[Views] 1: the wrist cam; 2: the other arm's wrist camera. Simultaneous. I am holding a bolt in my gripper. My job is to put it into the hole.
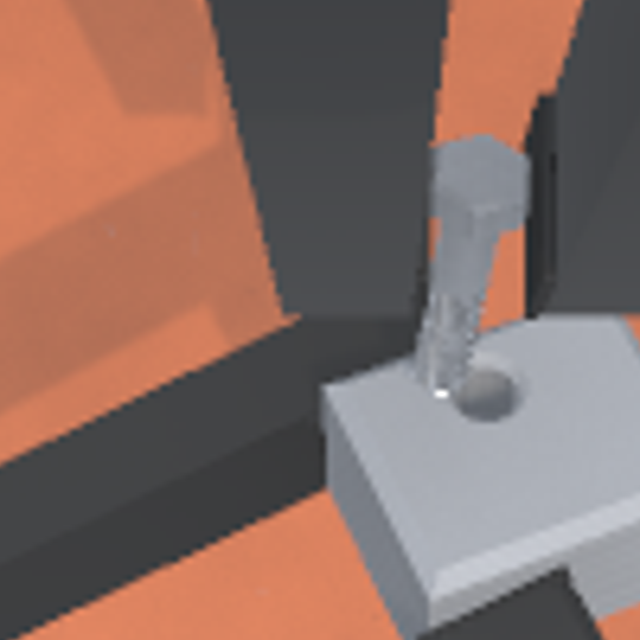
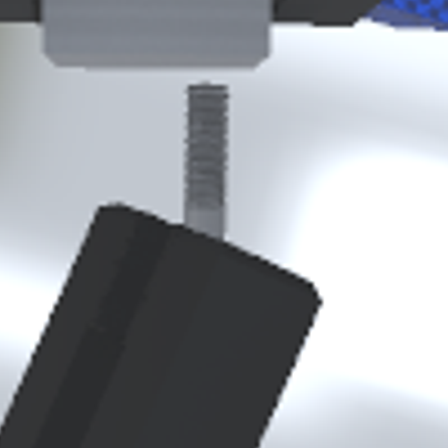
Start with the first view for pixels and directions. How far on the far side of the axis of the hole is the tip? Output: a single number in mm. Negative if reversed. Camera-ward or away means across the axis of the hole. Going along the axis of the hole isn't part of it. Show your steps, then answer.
The first view: tip at [440, 375], hole at [485, 386]
The second view: tip at [207, 87], hole at [194, 63]
Let g be the gap along the axis, d the offset away from the first view's camera, and s the offset to the right in the first view
s ≈ -4.9 mm
In the first view it looks 0.7 mm out along the axis: 0.57 g + 0.82 d + 0.02 s = 0.7
In the second view it looks 3.1 mm out along the axis: 1.0 g - 0.03 d - 0.04 s = 3.1
Solving: g = 2.9 mm, d = -1.0 mm
So: -1.0
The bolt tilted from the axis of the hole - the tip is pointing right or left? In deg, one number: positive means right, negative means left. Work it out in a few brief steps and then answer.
Tip at [440, 375]
30 mm back along its center line: [479, 180]
If it were straight, that would be at [450, 190]
The difference has a component of 28.0 px right
At about 10.82 px/mm, that's 28.0 / 10.82 = 2.6 mm
Its rear end leans asin(2.6 / 30) = 5° that way, so its tip points left
So: -5
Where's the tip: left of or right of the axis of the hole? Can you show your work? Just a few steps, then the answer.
Tip at [440, 375], hole at [485, 386]
Gap along the axis ≈ 2.9 mm
Pushed straight in, it lands at [439, 391]
Its miss has a component of 46.1 px left
Scale that way ≈ 9.34 px/mm
Offset = 46.1 / 9.34 = 4.9 mm
So: Left
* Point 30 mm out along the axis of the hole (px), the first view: [502, 206]
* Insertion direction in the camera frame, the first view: [-0.01, 0.54, 0.84]
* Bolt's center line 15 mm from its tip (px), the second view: [204, 195]
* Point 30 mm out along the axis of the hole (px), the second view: [189, 277]
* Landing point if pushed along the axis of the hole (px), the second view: [208, 66]
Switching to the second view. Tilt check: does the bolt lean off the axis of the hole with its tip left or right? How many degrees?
0°
